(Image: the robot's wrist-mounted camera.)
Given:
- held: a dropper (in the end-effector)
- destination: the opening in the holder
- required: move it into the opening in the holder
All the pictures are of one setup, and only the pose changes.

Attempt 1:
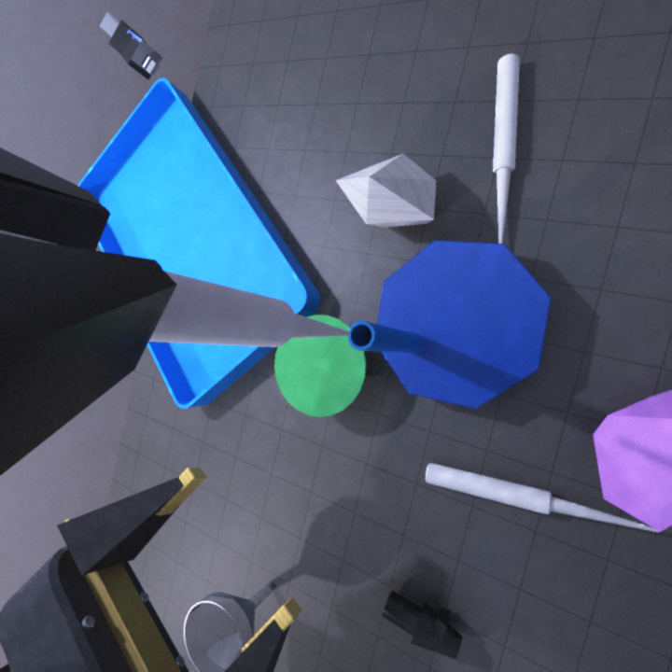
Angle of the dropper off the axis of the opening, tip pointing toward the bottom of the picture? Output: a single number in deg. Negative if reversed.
0
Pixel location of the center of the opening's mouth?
x=361, y=335

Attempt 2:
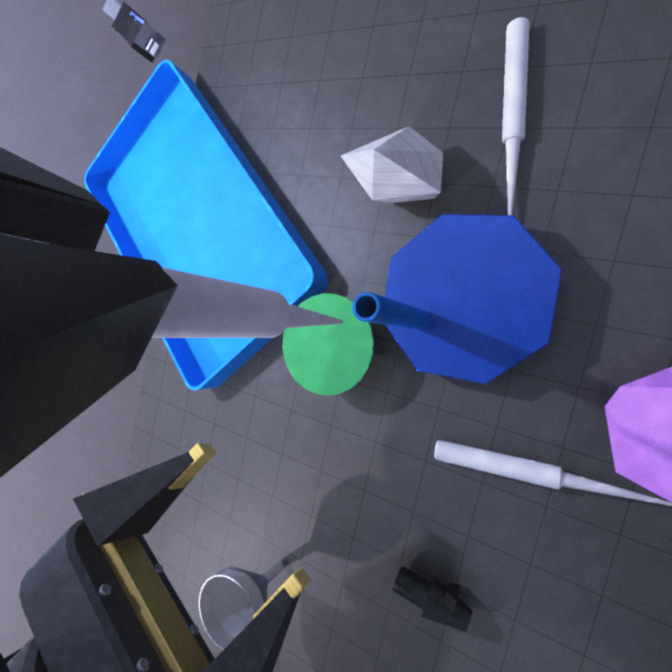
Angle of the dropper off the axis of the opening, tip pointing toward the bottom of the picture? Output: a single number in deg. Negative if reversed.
0
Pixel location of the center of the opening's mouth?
x=365, y=306

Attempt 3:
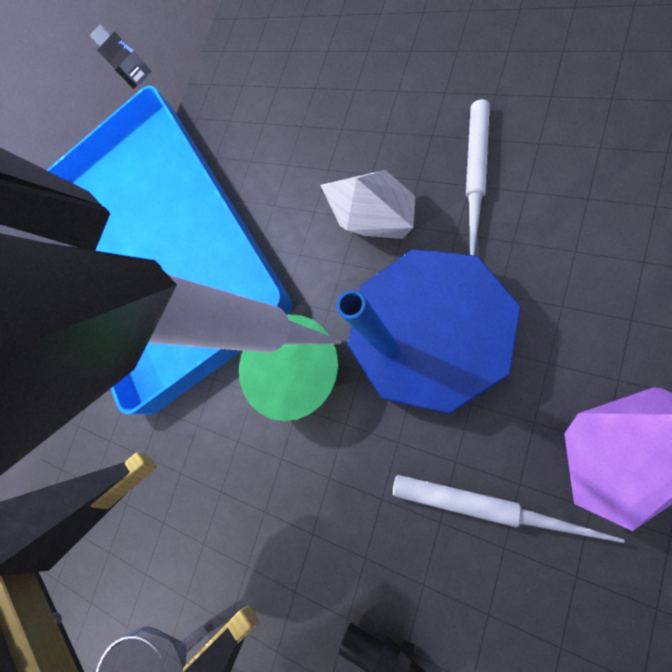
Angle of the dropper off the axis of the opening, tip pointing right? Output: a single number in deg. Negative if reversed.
+6
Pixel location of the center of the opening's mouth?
x=350, y=304

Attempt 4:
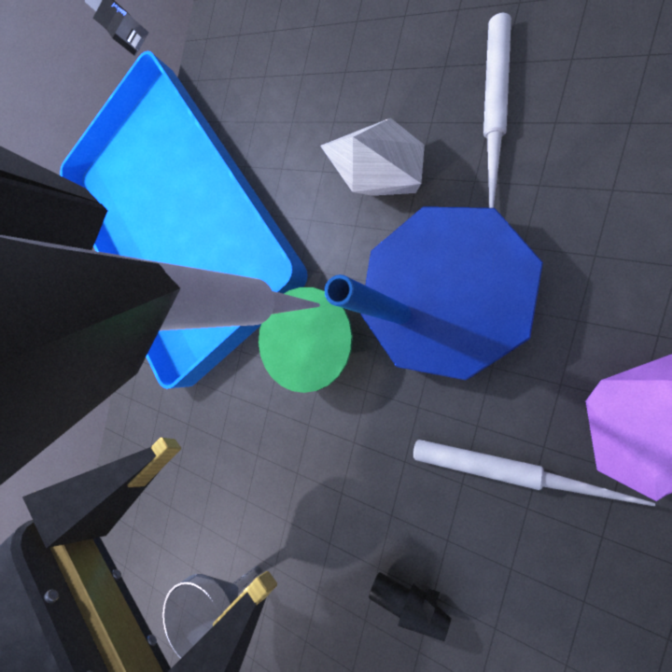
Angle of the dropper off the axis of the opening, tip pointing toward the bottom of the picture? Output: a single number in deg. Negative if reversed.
-4
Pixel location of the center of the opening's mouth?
x=338, y=290

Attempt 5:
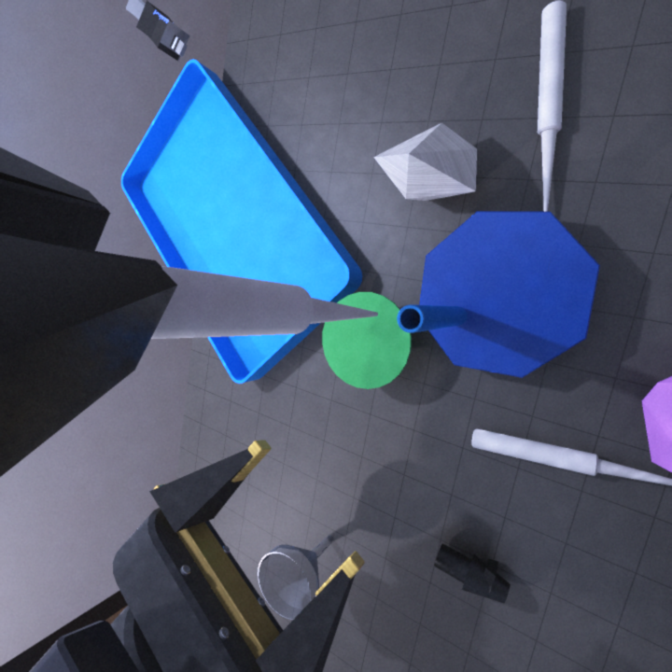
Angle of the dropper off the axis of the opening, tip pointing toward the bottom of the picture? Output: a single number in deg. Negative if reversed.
+2
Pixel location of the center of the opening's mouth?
x=410, y=318

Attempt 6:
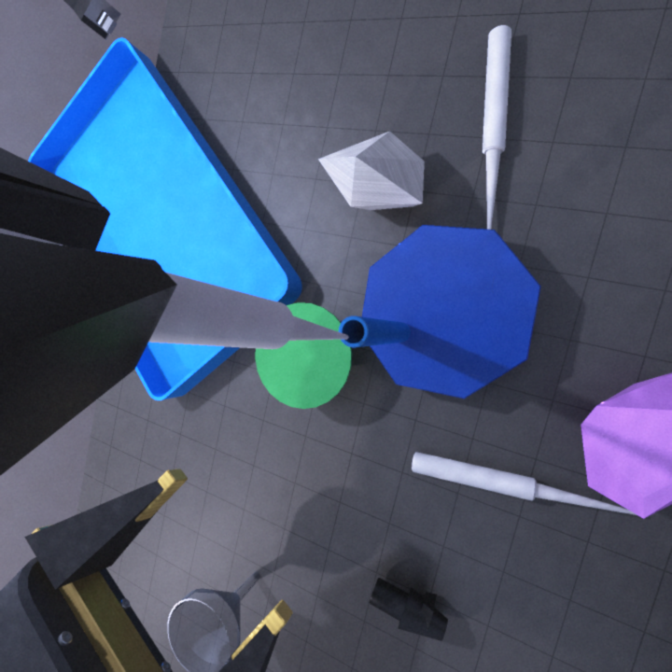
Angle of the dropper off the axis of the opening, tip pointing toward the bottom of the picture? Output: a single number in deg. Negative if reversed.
+4
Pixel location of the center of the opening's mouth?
x=353, y=331

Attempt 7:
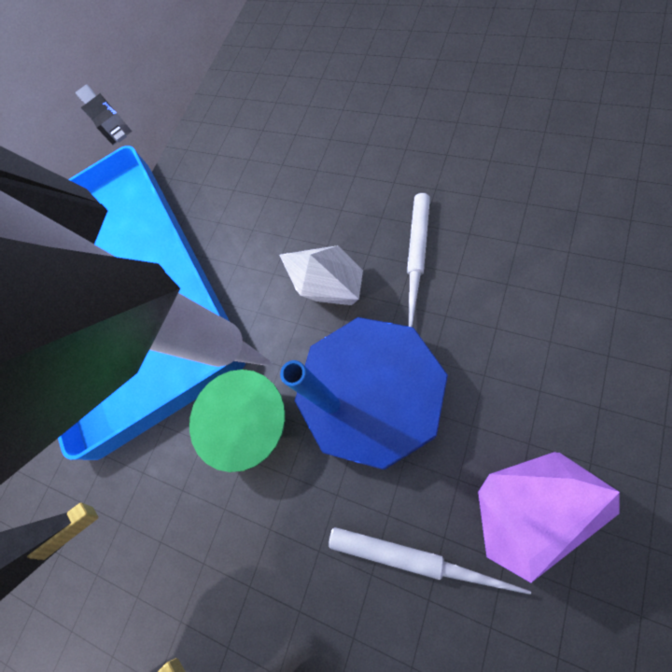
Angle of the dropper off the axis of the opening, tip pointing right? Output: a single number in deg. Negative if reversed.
-4
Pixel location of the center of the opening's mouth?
x=292, y=372
